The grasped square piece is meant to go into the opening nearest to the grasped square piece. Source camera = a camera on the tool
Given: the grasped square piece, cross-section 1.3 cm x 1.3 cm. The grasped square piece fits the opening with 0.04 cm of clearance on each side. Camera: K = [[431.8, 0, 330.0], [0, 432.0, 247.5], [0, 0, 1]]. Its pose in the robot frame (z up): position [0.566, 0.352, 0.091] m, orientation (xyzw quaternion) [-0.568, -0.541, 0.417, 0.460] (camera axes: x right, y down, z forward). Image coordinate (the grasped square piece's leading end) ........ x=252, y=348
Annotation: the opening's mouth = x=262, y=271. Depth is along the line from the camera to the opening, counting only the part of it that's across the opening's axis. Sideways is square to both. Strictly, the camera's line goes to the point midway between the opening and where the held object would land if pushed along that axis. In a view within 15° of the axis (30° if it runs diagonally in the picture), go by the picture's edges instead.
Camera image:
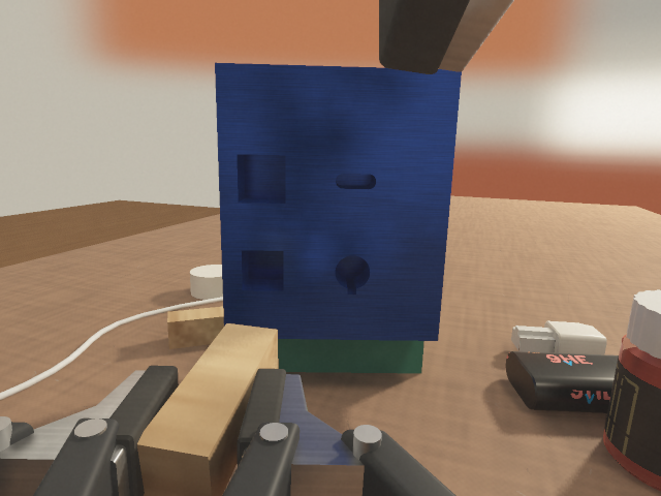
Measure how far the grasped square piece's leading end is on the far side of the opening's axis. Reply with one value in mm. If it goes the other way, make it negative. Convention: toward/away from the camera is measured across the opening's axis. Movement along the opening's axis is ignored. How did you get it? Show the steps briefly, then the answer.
Tip at x=252, y=348, opening at x=262, y=271
Gap along the axis ≈ 39.3 mm
Pushed straight in, it lands at x=270, y=295
Its miss has a component of 20.3 px away from the camera
Scale that way ≈ 2.82 px/mm
Offset = 20.3 / 2.82 = 7.2 mm
Answer: 7.2

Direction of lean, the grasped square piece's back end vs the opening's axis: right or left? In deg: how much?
left, 7°

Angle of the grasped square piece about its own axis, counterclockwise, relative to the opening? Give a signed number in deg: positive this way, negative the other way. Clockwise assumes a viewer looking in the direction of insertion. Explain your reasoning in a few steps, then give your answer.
Across its tip, its midline runs from x=228, y=345 to x=277, y=352
Matched to the opening, that would run from x=228, y=345 to x=277, y=351
So it's rolled about 1° clockwise
Answer: -1

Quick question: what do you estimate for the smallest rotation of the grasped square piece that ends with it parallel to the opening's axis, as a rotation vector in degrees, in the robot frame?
[0, -8, 11]

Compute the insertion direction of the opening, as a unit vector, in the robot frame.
[-1.00, 0.05, 0.00]

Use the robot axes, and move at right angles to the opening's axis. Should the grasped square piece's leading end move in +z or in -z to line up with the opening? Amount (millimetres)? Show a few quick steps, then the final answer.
Move right ≈ -5.6 mm, along [0.04, 0.93, -0.36]
Move away from the camera ≈ -7.2 mm, along [-0.02, -0.36, -0.93]
z: -5.6 × -0.36 + -7.2 × -0.93 = 8.7 mm
Answer: +z, 8.7 mm

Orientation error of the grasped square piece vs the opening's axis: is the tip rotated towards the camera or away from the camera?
towards

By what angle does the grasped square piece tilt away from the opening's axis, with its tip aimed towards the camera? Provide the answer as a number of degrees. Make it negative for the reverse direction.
11
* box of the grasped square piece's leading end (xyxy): [226, 323, 278, 373]
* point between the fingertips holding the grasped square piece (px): x=218, y=395
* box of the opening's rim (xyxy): [241, 250, 283, 291]
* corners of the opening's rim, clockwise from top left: x=241, y=250, x=283, y=251, x=283, y=291, x=242, y=290
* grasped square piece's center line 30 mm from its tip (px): x=198, y=439
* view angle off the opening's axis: 18°
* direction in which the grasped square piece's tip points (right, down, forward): [0.17, -0.35, 0.92]
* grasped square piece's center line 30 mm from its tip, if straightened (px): x=227, y=423
